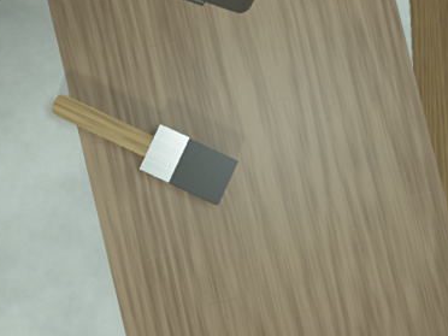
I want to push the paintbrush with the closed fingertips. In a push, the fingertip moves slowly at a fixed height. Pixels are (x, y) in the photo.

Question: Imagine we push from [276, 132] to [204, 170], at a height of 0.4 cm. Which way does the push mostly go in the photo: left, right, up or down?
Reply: left

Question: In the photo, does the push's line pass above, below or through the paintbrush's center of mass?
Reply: Below it

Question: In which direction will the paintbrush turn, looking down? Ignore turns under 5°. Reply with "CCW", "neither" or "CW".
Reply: CW
